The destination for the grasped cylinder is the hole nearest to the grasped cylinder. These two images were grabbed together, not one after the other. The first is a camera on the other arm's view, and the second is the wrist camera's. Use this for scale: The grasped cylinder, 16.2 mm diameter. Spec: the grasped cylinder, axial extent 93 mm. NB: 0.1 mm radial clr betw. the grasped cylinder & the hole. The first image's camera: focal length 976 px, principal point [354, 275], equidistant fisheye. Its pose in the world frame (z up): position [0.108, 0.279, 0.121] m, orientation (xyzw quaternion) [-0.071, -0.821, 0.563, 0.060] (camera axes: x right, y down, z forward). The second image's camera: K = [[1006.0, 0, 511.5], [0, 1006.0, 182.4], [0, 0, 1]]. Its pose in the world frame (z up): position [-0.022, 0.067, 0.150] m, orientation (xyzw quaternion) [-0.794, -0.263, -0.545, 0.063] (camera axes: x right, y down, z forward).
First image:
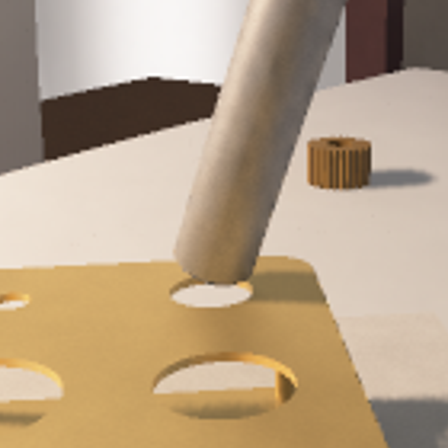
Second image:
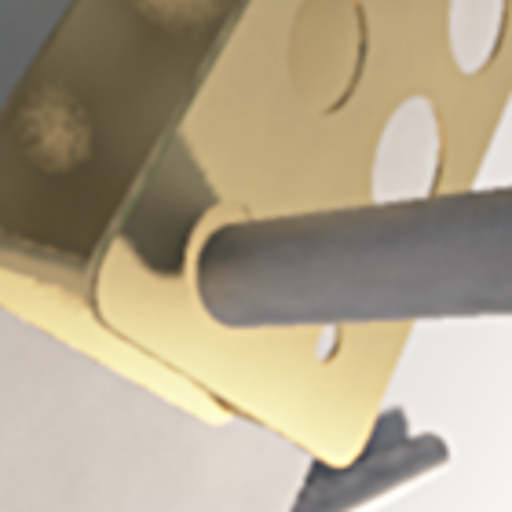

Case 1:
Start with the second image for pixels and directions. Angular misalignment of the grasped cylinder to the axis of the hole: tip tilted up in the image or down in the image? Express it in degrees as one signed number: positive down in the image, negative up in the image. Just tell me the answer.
14
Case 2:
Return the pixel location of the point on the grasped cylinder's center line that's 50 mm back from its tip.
[501, 251]
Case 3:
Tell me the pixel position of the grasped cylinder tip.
[230, 276]
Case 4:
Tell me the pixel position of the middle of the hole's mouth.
[223, 252]
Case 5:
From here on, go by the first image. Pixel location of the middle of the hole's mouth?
[211, 290]
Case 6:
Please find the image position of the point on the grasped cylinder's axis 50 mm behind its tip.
[287, 31]
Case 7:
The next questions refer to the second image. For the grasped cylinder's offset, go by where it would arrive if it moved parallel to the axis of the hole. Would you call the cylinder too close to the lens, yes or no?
Yes
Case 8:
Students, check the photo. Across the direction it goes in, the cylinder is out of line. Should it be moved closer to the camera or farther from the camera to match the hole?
Farther
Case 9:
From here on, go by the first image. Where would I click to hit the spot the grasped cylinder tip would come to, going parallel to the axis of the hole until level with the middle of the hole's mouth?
[211, 284]
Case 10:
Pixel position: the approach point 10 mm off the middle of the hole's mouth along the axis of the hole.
[209, 242]
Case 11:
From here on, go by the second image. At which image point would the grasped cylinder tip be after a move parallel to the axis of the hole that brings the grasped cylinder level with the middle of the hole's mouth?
[212, 271]
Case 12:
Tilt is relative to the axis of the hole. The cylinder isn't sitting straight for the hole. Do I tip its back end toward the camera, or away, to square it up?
Away
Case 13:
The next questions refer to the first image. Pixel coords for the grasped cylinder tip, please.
[211, 268]
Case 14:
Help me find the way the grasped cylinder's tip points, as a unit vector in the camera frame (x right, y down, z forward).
[-0.33, 0.83, 0.45]
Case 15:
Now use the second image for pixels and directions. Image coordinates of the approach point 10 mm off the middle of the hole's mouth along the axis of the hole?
[275, 266]
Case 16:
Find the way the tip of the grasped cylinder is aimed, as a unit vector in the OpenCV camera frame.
[-0.83, 0.11, 0.54]
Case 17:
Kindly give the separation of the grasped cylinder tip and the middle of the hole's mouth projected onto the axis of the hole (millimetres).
3.5 mm
